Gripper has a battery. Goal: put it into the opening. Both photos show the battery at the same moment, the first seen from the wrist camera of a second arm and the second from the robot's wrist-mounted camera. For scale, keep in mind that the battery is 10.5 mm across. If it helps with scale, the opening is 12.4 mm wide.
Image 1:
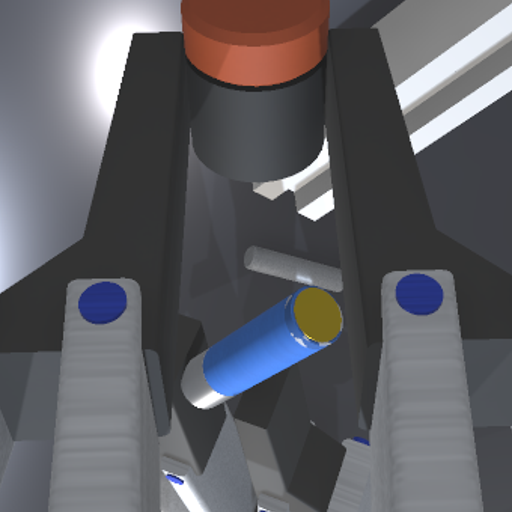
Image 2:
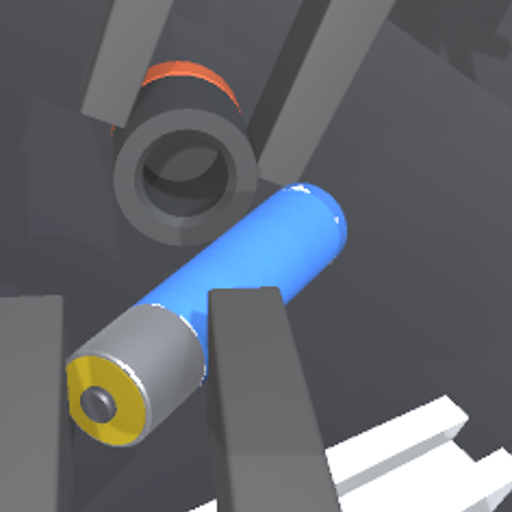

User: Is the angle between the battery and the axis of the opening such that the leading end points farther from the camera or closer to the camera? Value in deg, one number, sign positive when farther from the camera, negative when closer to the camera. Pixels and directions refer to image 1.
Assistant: -15.7
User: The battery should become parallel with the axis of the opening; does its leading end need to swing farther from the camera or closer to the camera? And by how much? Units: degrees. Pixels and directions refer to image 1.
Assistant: Farther, 15.7°
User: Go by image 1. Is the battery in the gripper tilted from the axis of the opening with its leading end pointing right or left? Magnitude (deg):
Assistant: Right, 30.7°
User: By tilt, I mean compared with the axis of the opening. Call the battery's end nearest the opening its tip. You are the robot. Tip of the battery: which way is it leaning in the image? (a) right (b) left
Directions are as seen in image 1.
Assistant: a
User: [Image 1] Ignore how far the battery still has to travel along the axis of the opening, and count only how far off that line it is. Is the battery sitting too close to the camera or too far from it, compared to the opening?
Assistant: Too close
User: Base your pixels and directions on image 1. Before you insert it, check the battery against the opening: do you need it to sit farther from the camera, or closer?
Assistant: Farther
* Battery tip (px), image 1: (318, 314)
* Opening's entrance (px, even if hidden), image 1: (258, 136)
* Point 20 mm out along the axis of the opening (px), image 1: (260, 225)
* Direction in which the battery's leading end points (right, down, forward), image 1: [0.51, -0.49, -0.71]
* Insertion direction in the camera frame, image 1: [0.00, -0.77, -0.64]
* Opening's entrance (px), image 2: (185, 179)
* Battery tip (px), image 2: (307, 223)
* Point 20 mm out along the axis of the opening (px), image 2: (195, 234)
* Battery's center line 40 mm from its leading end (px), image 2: (125, 381)
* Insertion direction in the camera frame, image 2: [-0.04, -0.50, 0.87]
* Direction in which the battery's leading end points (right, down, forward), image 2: [0.53, -0.47, 0.71]
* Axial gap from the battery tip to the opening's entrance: 31.5 mm
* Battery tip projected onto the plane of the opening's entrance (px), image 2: (275, 137)
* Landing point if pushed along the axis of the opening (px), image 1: (324, 180)
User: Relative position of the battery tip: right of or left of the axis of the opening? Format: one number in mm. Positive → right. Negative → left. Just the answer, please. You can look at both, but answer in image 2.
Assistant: +13.7
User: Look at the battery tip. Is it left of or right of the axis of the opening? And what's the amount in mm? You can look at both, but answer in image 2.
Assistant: Right, 13.7 mm
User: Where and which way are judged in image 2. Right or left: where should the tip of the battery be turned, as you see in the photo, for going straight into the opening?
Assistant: left
